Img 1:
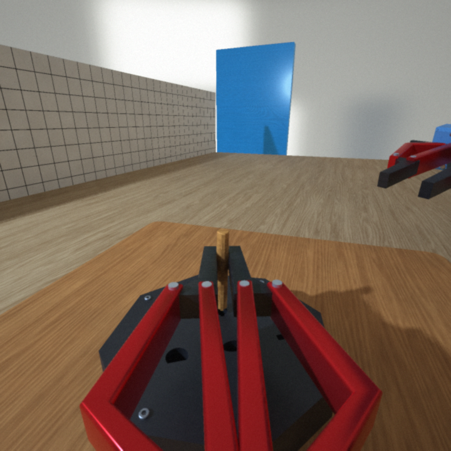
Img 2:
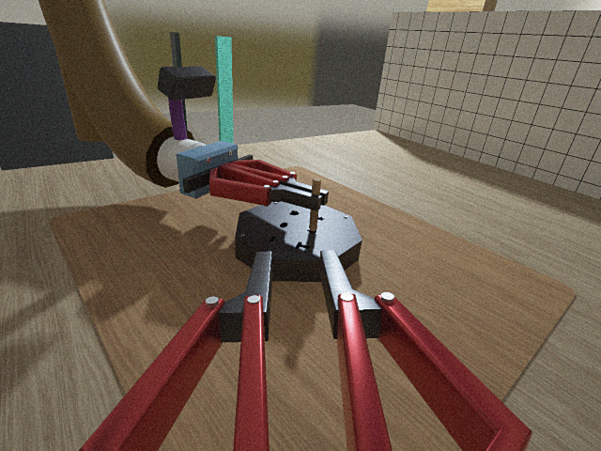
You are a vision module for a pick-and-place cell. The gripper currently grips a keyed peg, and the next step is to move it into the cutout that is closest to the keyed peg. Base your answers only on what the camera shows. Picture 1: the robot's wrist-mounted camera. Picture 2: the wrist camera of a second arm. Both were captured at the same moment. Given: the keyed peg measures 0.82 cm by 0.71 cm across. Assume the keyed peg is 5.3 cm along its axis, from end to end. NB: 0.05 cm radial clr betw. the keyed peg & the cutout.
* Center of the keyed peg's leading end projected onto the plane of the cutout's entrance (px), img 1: (221, 309)
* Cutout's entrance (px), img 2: (312, 231)
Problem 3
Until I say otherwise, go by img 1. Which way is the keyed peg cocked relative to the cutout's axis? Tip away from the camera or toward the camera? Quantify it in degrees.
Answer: 1° away
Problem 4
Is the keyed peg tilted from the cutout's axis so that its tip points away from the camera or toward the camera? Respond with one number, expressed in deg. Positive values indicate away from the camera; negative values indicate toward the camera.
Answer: 1
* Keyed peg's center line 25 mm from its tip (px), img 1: (222, 272)
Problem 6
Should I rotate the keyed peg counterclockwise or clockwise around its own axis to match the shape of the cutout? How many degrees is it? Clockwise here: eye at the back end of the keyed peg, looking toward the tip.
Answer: Unclear from this view: probably between 2° counterclockwise and 32° counterclockwise. I'd look again from closer, or from another side.
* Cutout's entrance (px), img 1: (221, 310)
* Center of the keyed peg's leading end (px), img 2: (313, 229)
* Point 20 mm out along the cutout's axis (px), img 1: (220, 284)
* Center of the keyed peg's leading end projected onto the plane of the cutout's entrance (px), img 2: (313, 231)
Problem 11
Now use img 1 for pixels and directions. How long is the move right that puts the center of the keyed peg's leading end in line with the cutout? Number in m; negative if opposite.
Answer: -0.0004
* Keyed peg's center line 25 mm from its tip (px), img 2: (315, 206)
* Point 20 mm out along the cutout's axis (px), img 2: (314, 213)
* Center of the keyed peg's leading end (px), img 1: (221, 306)
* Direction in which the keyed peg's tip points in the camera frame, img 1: [-0.02, 0.93, 0.37]
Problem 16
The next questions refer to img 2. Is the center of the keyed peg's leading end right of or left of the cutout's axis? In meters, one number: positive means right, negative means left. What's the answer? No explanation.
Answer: 0.0009
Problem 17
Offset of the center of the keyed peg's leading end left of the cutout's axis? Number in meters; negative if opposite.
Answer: -0.0009
